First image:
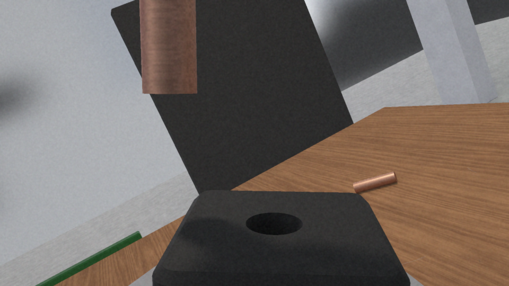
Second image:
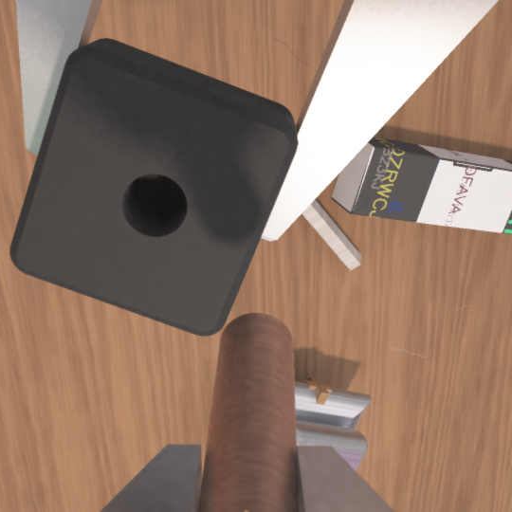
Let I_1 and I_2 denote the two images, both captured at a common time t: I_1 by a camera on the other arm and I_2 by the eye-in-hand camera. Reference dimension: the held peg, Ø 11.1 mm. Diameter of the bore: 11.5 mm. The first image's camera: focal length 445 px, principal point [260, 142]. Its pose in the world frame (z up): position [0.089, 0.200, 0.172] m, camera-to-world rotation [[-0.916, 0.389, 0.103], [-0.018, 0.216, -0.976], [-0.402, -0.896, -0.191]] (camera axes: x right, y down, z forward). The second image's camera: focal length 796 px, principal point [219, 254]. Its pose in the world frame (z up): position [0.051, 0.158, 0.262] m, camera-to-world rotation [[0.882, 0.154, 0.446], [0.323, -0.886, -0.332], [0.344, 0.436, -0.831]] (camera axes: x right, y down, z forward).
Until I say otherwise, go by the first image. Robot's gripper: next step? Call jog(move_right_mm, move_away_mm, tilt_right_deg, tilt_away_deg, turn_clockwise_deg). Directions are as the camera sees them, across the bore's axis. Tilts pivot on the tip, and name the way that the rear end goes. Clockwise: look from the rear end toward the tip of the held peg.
jog(20.7, -10.0, 0, -5, 0)
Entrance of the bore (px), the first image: [274, 223]
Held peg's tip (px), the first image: [170, 93]
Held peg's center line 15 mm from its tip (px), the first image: [168, 18]
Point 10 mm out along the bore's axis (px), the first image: [274, 175]
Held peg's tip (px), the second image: [256, 345]
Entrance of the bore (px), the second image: [154, 205]
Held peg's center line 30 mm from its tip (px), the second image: [249, 478]
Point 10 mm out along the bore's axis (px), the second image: [147, 223]
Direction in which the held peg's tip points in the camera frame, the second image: [0.07, -0.41, 0.91]
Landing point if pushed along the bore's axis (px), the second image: [256, 283]
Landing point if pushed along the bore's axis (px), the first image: [174, 208]
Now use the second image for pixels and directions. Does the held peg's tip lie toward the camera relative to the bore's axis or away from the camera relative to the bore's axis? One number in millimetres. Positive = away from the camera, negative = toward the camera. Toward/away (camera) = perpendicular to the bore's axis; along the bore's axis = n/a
+11.0
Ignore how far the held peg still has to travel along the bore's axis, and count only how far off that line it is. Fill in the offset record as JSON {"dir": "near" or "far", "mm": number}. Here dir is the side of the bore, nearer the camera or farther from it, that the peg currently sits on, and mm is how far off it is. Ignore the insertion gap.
{"dir": "far", "mm": 11.0}
